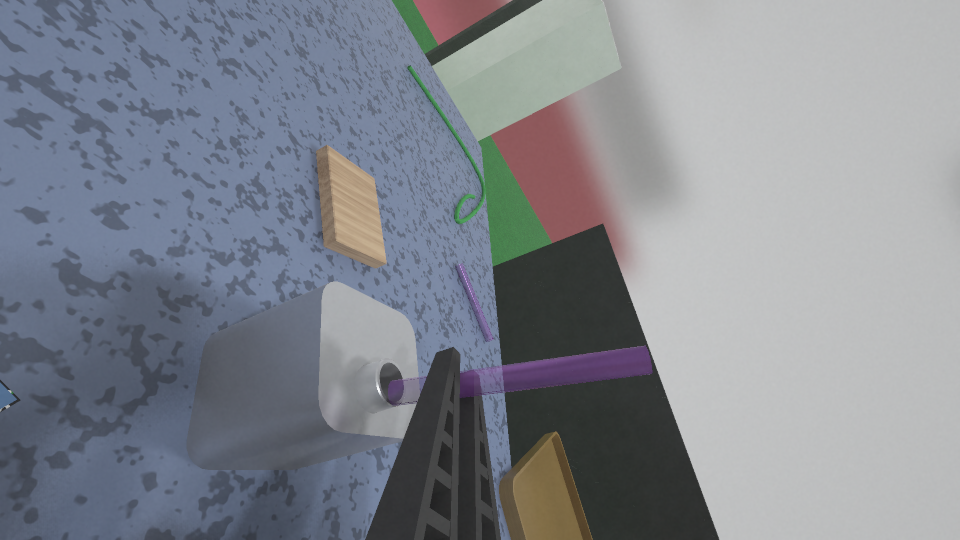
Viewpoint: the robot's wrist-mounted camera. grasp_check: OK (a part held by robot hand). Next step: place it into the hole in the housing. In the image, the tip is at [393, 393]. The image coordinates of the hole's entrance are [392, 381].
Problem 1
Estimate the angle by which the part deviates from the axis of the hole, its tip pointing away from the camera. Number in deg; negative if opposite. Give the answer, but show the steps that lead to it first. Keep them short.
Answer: If it were straight, the part would be seen about 55° from end-on
It's seen about 65° from end-on
Its rear end leans 65 - 55 = 10° away from the camera, so its tip points towards the camera
=> -10

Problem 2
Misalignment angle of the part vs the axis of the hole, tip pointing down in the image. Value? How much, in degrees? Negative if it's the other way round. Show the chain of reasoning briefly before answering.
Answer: Tip at [393, 393]
50 mm back along its center line: [553, 372]
If it were straight, that would be at [542, 347]
The difference has a component of 28.6 px down in the image
At about 3.68 px/mm, that's 28.6 / 3.68 = 7.8 mm
Its rear end leans asin(7.8 / 50) = 9° that way, so its tip points up in the image
=> -9

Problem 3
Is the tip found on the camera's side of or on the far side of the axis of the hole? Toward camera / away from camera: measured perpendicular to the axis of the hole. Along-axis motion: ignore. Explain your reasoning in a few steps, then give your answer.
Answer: Tip at [393, 393], hole at [392, 381]
Gap along the axis ≈ 1.0 mm
Pushed straight in, it lands at [390, 394]
Its miss has a component of 4.2 px towards the camera
Scale that way ≈ 1.88 px/mm
Offset = 4.2 / 1.88 = 2.2 mm
=> camera's side
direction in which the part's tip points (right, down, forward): [-0.96, 0.18, 0.20]
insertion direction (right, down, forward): [-0.88, 0.35, 0.32]
